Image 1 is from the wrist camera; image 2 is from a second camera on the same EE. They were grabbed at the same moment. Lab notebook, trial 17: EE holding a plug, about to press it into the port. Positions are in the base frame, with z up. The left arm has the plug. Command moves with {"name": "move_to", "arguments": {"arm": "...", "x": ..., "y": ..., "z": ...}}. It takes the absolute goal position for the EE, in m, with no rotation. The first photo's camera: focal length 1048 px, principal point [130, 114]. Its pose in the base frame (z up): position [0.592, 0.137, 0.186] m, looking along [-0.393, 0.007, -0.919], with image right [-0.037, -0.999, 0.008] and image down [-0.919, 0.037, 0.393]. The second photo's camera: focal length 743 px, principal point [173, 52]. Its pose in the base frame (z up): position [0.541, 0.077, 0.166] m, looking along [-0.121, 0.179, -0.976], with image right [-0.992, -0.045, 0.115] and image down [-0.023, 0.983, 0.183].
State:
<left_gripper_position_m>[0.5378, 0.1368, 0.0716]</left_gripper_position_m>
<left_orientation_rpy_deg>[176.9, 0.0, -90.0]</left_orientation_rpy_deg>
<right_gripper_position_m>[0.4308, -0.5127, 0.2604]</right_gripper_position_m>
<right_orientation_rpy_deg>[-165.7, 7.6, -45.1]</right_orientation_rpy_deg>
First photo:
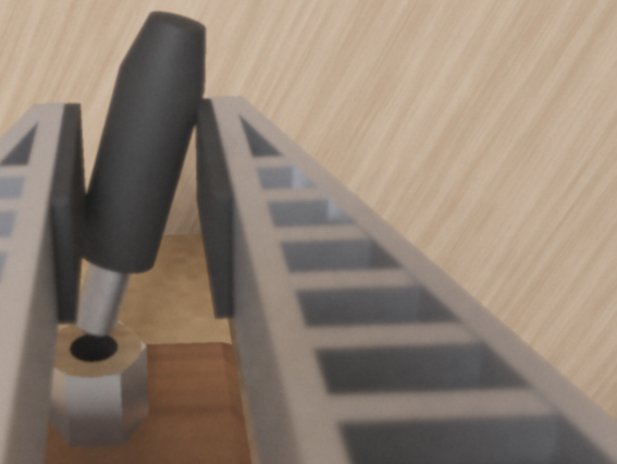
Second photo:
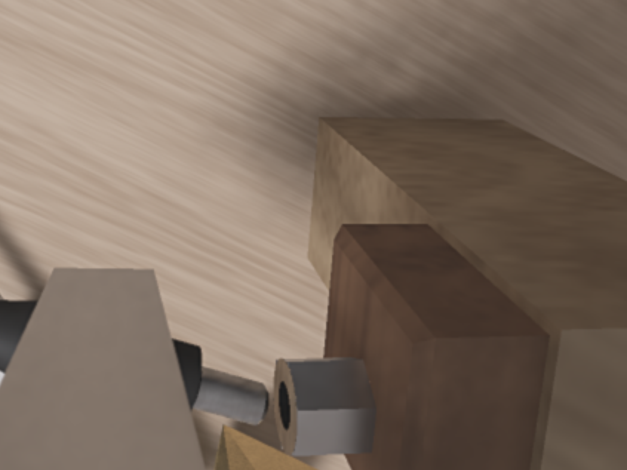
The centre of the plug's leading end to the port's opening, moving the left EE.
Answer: {"name": "move_to", "arguments": {"arm": "left", "x": 0.5348, "y": 0.1369, "z": 0.0716}}
